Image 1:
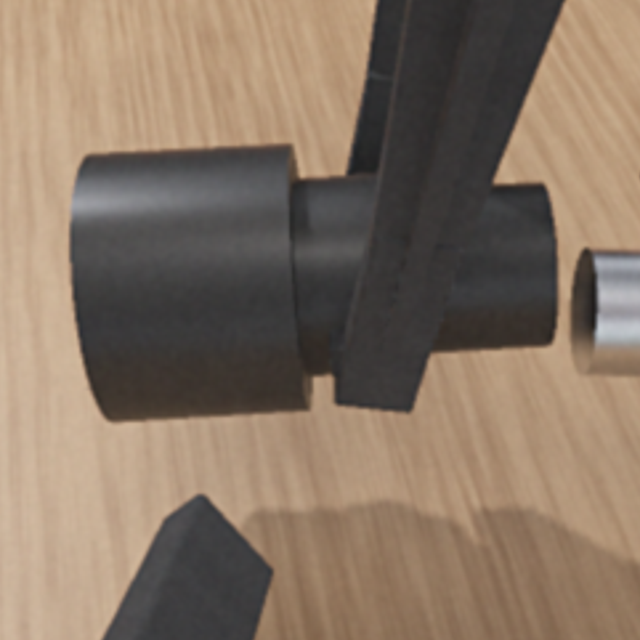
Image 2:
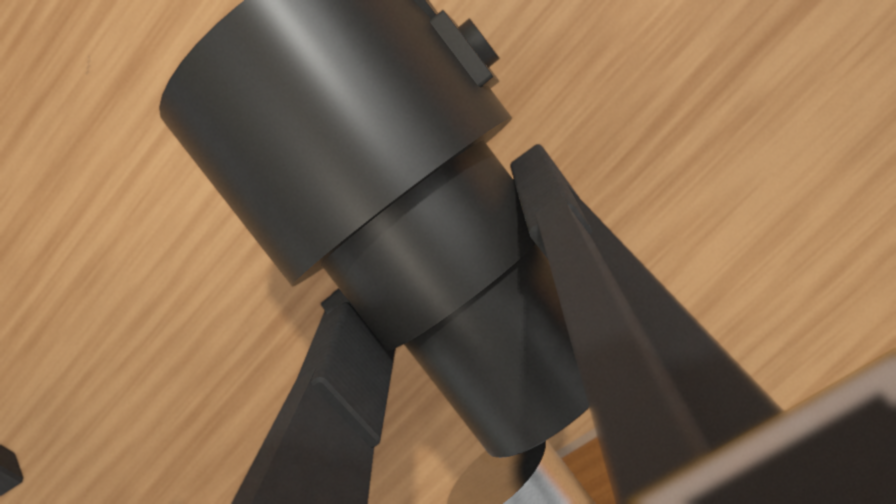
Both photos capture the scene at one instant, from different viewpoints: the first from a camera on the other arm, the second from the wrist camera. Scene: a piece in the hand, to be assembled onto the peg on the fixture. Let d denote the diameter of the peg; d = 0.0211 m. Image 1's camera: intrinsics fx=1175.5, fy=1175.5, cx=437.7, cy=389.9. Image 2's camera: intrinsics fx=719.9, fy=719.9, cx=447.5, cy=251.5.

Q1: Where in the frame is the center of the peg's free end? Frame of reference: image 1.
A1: [583, 311]
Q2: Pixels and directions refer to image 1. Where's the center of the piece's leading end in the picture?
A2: [546, 264]
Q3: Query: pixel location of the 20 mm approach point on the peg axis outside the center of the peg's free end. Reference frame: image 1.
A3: [462, 307]
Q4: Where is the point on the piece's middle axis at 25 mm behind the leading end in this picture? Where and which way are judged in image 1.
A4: [403, 272]
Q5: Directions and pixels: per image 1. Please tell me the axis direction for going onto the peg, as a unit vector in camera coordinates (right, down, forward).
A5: [0.99, 0.02, 0.10]
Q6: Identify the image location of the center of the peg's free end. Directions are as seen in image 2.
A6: [495, 473]
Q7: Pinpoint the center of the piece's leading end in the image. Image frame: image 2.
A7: [554, 401]
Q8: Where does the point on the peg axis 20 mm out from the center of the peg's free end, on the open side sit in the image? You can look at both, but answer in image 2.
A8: [424, 385]
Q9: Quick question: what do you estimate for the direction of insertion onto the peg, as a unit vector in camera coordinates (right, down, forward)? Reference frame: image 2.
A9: [0.60, 0.79, 0.14]
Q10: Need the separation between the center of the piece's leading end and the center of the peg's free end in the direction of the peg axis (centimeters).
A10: 0.4
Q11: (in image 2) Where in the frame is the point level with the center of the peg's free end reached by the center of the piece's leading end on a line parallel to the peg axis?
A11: [567, 417]
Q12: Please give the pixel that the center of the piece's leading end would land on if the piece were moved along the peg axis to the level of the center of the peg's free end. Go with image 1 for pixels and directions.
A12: [567, 265]
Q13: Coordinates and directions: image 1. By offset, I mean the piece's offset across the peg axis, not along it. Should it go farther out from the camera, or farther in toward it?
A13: Farther in toward the camera, 14 mm.
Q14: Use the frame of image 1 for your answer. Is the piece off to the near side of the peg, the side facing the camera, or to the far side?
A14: far
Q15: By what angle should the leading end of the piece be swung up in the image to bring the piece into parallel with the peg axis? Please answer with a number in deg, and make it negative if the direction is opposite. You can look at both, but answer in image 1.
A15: -5
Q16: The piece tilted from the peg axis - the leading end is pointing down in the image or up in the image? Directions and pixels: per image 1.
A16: Up
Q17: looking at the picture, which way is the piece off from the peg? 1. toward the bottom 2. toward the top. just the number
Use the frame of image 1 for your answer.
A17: 2
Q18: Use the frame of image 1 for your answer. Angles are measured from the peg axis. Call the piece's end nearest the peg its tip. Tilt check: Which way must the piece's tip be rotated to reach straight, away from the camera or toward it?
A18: The tip must be rotated 3° away from the camera.
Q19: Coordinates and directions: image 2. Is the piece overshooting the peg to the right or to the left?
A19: right
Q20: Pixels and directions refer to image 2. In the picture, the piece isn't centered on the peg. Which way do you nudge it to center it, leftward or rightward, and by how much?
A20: Leftward, 16 mm
